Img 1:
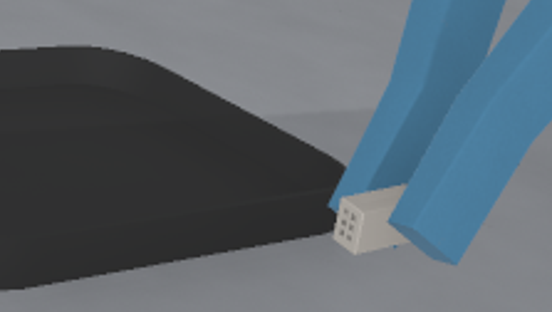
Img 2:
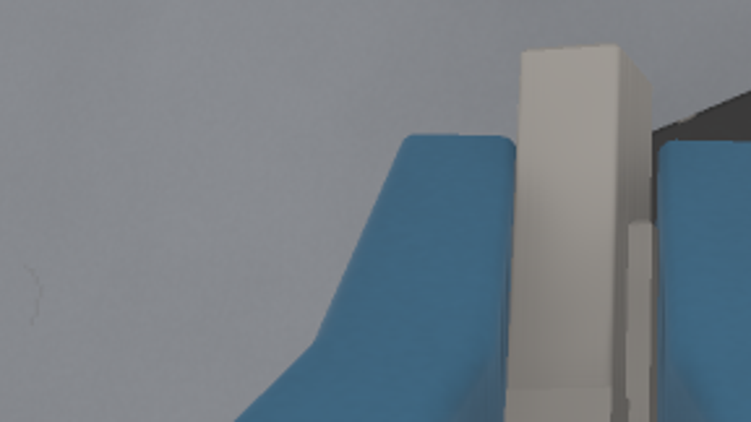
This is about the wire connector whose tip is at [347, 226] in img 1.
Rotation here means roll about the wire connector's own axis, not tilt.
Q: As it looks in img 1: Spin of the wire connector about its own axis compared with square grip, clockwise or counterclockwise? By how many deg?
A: Clockwise, 17°

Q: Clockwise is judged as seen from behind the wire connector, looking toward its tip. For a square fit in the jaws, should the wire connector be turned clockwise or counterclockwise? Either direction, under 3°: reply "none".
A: Clockwise

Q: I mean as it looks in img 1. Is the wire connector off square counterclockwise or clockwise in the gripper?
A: Clockwise
